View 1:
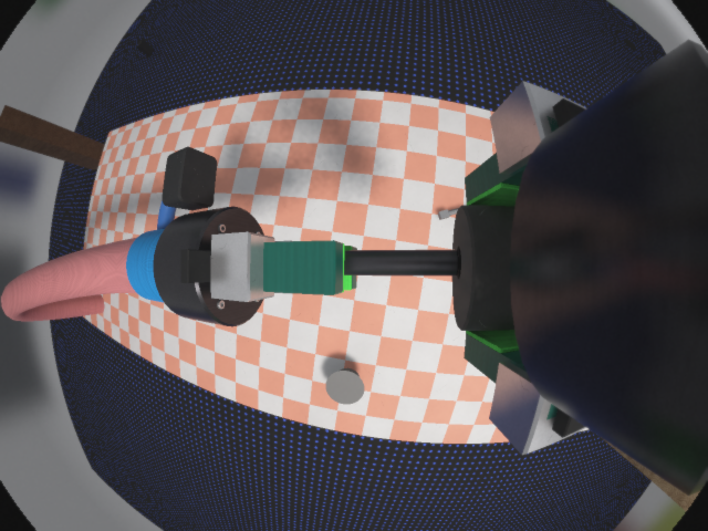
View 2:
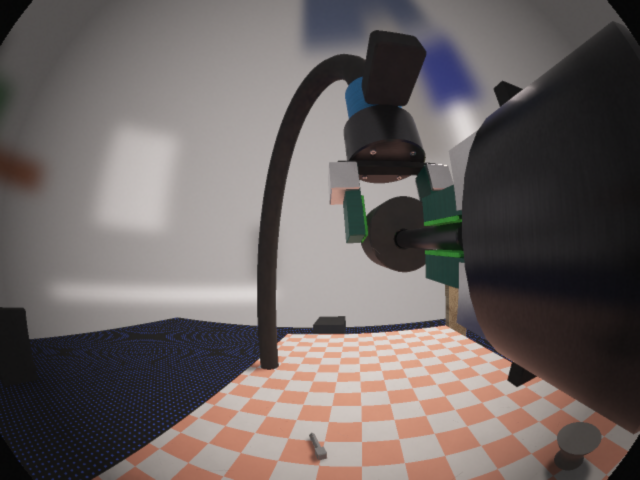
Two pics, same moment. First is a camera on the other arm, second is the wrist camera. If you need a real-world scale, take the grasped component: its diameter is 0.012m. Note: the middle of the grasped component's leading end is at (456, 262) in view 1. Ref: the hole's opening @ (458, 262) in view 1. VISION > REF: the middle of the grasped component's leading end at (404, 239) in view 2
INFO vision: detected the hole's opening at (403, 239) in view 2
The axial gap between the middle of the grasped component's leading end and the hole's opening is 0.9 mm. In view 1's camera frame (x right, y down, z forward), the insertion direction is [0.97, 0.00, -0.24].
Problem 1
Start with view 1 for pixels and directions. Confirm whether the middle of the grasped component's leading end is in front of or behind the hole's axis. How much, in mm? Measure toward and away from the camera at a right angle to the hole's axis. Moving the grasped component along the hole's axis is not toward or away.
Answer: 0.0 mm
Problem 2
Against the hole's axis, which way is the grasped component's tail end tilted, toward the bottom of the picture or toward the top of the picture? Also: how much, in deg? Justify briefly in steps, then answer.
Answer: Tip at (456, 262)
50 mm back along its center line: (349, 262)
If it were straight, that would be at (349, 262)
The difference has a component of 0.0 px toward the bottom of the picture
At about 2.1 px/mm, that's 0.0 / 2.1 = 0.0 mm
Its tail end leans asin(0.0 / 50) = 0° that way
Final answer: 0 degrees
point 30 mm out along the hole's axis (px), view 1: (393, 262)
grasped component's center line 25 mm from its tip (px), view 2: (418, 238)
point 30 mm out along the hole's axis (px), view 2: (421, 238)
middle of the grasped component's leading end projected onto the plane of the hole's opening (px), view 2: (403, 239)
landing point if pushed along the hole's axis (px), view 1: (458, 262)
